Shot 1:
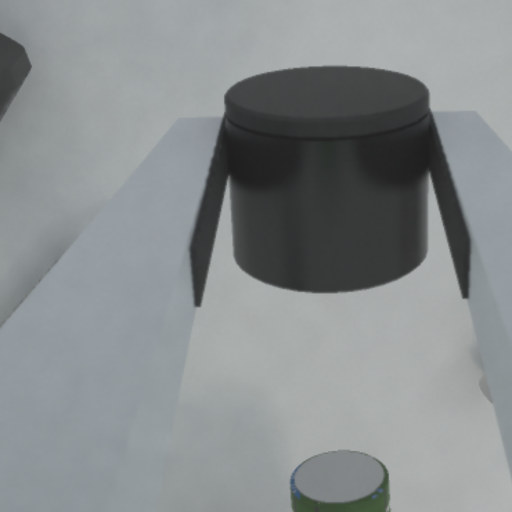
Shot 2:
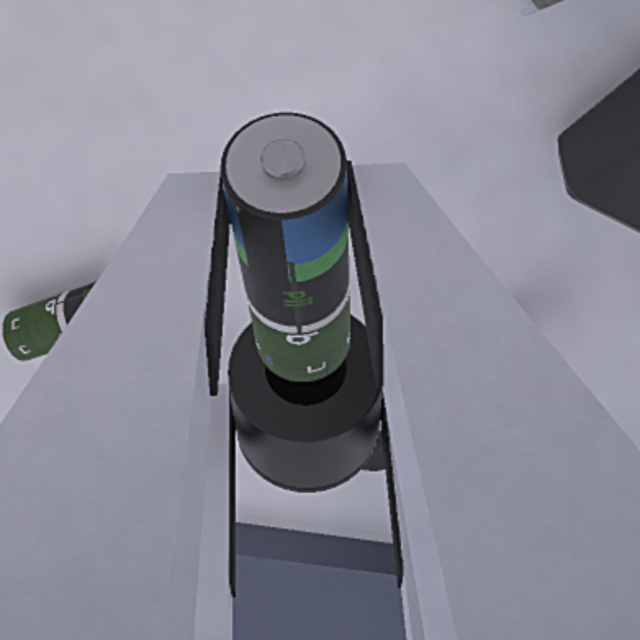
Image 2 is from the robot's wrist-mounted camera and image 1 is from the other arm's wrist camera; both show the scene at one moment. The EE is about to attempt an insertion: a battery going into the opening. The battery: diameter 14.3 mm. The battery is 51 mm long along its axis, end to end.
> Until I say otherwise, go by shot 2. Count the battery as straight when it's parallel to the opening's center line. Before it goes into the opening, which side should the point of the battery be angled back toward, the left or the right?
It should be angled back toward the left.
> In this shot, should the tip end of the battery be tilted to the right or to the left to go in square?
It should be tilted to the left.
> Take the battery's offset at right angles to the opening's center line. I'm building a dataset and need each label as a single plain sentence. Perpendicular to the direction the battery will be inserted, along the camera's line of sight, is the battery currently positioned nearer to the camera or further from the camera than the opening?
It is positioned nearer to the camera.
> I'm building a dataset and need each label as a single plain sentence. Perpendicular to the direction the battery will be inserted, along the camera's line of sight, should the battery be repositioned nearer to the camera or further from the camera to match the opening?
It should be repositioned further from the camera.
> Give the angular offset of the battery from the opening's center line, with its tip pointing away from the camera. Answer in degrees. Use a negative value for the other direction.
5.9
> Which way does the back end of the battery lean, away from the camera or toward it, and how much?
Toward the camera, 5.9 degrees.
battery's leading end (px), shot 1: (339,475)
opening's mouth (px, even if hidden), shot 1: (330,249)
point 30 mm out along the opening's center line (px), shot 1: (335,426)
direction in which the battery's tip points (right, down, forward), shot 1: [-0.05, -0.98, -0.20]
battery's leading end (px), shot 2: (303,337)
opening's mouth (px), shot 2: (305,367)
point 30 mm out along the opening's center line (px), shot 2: (302,279)
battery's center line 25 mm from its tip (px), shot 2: (294,263)
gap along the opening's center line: 30.6 mm
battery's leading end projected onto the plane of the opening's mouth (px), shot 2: (306,423)
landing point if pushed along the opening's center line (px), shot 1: (334,283)
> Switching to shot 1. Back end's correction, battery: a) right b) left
b
